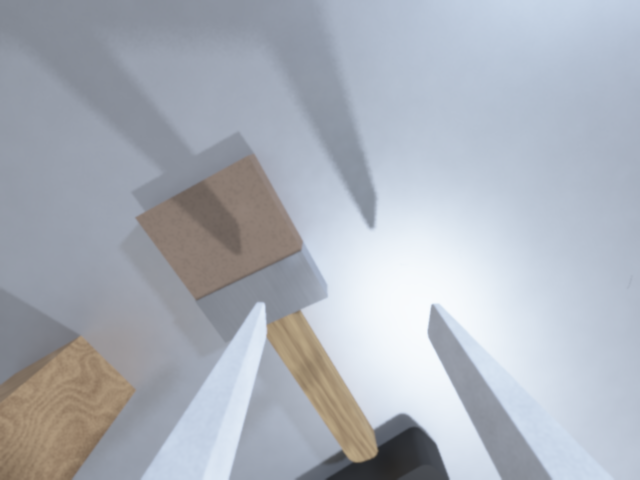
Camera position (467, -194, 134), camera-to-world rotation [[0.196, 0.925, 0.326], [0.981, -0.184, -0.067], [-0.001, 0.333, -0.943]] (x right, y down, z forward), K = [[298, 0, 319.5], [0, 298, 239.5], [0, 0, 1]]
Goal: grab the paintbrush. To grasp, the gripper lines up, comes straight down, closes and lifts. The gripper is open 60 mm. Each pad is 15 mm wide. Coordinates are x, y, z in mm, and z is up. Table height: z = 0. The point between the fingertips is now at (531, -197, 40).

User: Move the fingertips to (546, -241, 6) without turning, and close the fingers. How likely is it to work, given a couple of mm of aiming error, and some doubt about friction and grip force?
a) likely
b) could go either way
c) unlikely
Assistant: a

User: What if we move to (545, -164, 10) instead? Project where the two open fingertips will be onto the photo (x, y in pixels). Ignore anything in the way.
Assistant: (351, 293) and (477, 293)

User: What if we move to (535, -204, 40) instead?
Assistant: (250, 330) and (411, 330)
